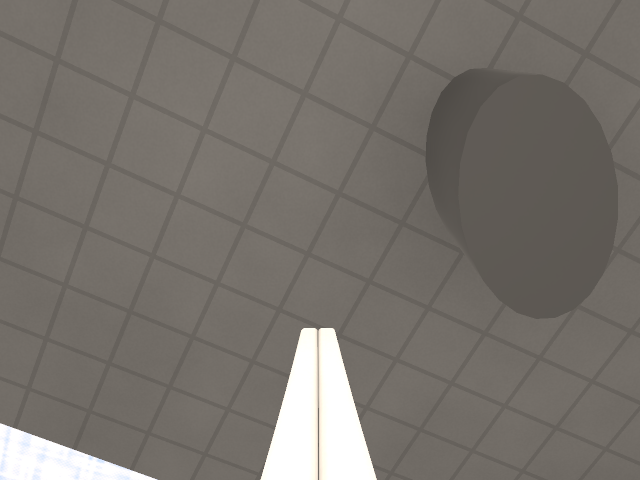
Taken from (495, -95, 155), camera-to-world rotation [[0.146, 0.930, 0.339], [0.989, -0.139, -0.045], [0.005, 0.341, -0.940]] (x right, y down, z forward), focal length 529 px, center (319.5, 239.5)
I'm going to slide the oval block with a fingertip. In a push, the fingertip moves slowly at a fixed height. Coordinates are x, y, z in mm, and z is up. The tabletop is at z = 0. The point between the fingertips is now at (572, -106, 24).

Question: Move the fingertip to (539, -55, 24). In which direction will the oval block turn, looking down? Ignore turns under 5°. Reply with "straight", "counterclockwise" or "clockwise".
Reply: straight

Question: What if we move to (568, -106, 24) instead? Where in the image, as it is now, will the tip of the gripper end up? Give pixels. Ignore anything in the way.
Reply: (316, 330)
